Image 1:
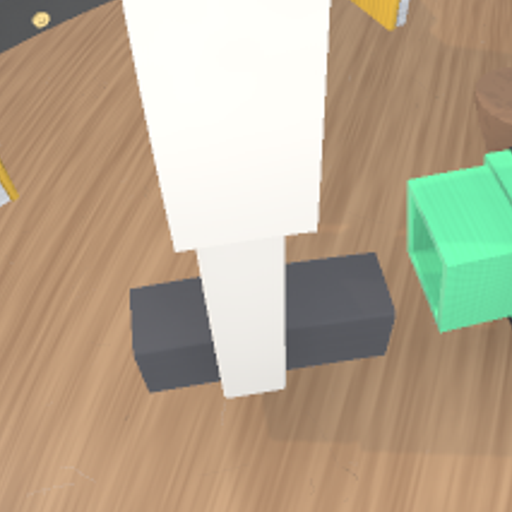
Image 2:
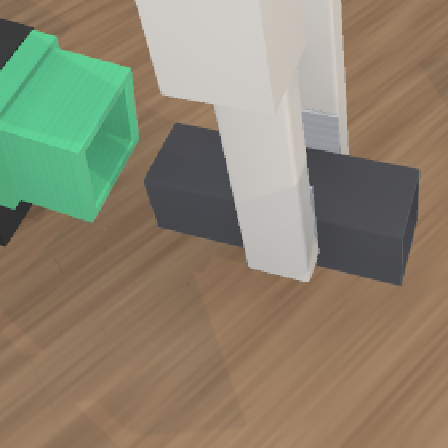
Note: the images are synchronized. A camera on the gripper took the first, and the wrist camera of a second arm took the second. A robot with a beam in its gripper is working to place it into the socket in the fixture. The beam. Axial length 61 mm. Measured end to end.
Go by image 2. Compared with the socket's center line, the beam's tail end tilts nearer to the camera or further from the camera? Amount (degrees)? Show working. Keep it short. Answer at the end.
If it were straight, the beam would be seen about 75° from end-on
It's seen about 67° from end-on
Its tail end leans 75 - 67 = 8° nearer to the camera, so its leading end points further from the camera
Answer: Nearer, 8 deg
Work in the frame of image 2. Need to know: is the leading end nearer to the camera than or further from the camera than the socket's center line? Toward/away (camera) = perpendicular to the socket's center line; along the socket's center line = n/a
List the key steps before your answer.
Image 2: leading end at [168, 175], socket at [111, 145]
Image 1: leading end at [379, 304], socket at [424, 257]
Let g be the gap along the axis, d the offset away from image 2's camera, and s the offset downward in image 2
s ≈ 2.9 mm
In image 2 it looks 15.7 mm out along the axis: 0.94 g + 0.34 d = 15.7
In image 1 it looks 9.0 mm across the axis (down is positive): 0.94 d - 0.34 s = 9.0
Solving: g = 12.9 mm, d = 10.6 mm
Answer: Further
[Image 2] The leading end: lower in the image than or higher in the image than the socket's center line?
Lower
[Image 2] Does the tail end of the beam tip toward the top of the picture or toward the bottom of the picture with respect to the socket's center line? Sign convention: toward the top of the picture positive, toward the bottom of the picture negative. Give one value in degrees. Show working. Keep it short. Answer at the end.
Leading end at [168, 175]
50 mm back along its center line: [361, 217]
If it were straight, that would be at [360, 232]
The difference has a component of 15.0 px toward the top of the picture
At about 4.28 px/mm, that's 15.0 / 4.28 = 3.5 mm
Its tail end leans asin(3.5 / 50) = 4° that way, so its leading end points toward the bottom of the picture
Answer: 4
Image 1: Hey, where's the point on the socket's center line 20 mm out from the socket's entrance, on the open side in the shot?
[346, 276]
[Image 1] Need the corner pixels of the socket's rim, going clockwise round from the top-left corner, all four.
[411, 198], [441, 264], [436, 315], [411, 252]
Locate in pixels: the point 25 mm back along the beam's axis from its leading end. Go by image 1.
[283, 318]
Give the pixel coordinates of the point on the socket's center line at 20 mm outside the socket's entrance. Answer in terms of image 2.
[188, 168]
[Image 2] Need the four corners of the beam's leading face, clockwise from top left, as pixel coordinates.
[176, 120], [190, 170], [159, 229], [143, 180]
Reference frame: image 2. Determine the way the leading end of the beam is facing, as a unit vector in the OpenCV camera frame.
[-0.93, -0.15, 0.33]
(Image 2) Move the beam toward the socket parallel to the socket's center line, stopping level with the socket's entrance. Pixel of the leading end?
[121, 161]
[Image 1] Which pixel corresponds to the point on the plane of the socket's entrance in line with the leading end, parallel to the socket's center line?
[427, 292]
